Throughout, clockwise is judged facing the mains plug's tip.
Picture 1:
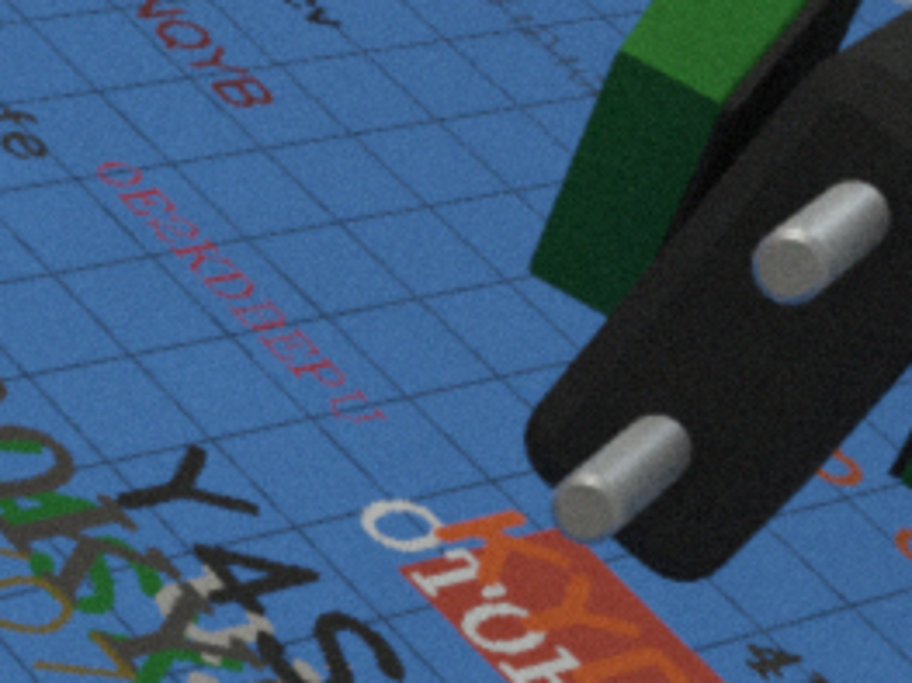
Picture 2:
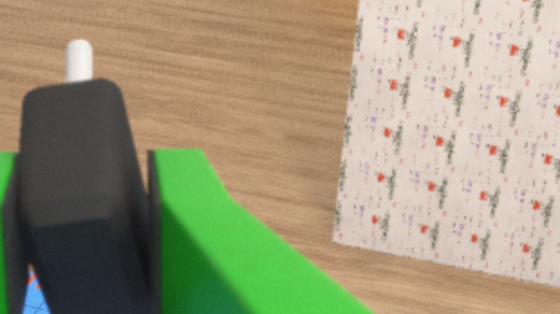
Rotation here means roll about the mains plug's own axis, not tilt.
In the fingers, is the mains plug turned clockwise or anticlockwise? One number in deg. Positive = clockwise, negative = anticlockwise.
10
